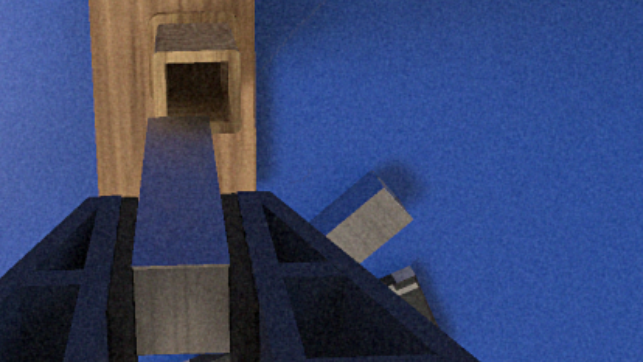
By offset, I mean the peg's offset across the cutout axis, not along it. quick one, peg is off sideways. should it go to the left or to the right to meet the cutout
to the right
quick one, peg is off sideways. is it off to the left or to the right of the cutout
to the left
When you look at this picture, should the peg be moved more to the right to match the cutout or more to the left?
right
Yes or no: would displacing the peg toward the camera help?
Yes
